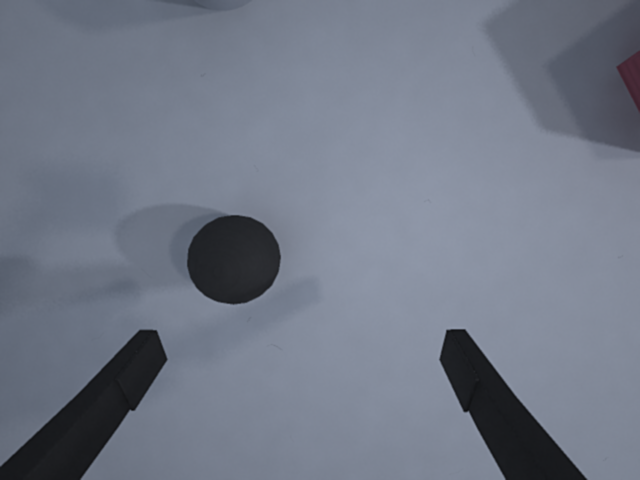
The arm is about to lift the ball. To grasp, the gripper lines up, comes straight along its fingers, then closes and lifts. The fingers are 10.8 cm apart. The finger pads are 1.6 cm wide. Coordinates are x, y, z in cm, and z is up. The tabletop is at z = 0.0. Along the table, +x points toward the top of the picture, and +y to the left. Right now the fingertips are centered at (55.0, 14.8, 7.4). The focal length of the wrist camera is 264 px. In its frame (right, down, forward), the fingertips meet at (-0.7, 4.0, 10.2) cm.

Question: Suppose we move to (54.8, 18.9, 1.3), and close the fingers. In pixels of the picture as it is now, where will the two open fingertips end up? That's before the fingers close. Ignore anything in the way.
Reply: (157, 292) and (331, 291)

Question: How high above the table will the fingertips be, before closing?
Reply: 1.3 cm

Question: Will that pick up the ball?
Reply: No
